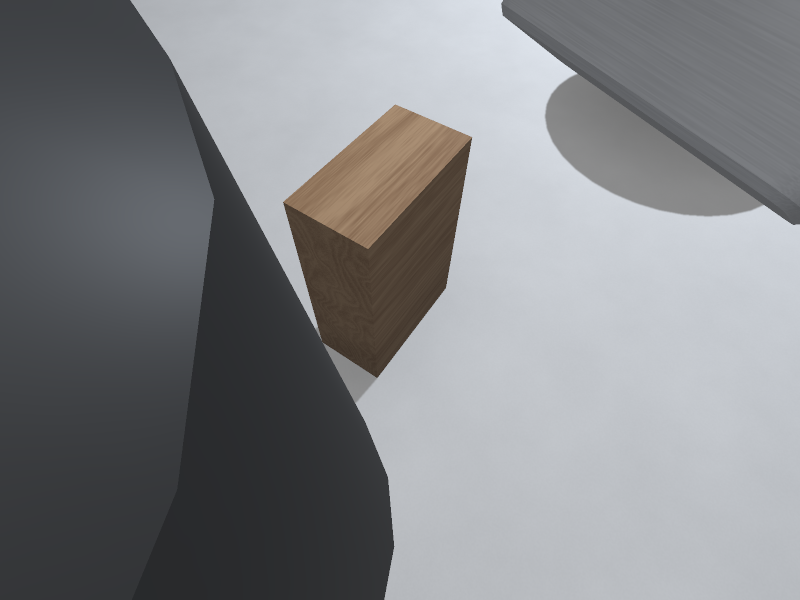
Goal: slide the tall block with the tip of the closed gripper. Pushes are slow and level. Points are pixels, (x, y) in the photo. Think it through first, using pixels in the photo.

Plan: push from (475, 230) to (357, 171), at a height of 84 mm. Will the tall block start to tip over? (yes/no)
Center of mass: (385, 256)
The push is 84 mm up, and the edge of the base is 16 mm past the center of mass.
Tipping takes table friction over about 0.2, and most tables have more.
Answer: yes
